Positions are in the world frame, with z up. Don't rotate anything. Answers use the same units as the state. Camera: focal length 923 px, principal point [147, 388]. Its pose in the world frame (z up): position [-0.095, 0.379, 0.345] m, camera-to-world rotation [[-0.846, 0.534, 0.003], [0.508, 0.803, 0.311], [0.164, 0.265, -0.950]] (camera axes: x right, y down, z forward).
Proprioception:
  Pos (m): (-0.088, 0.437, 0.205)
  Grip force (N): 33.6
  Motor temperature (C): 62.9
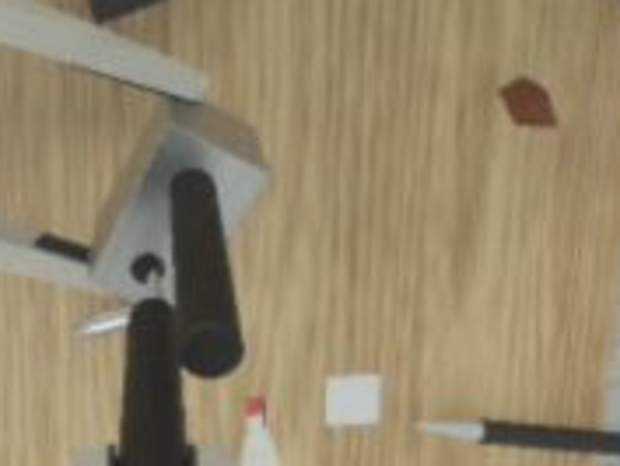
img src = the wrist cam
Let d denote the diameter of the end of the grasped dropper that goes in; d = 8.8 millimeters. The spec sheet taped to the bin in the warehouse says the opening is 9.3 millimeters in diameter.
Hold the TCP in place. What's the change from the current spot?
(0.000, 0.000, 0.000)
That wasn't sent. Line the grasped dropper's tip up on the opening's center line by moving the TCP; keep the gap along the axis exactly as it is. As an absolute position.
(-0.087, 0.436, 0.205)
